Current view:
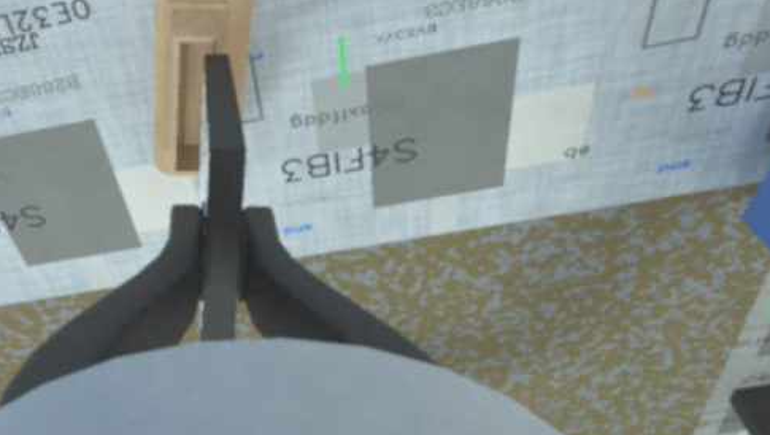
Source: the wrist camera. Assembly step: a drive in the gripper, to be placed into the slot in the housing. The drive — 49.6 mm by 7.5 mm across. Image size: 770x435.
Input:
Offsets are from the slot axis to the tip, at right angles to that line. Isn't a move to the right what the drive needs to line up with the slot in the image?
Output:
No

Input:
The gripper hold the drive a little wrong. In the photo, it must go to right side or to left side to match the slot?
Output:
Left side

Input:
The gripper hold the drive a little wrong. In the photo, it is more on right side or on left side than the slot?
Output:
Right side

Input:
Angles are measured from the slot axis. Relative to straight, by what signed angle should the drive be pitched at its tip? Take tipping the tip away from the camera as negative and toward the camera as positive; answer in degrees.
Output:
+21.6°

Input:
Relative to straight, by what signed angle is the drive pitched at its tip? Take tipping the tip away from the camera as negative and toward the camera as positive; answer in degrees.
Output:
-21.6°

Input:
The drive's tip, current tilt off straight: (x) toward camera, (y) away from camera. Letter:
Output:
y
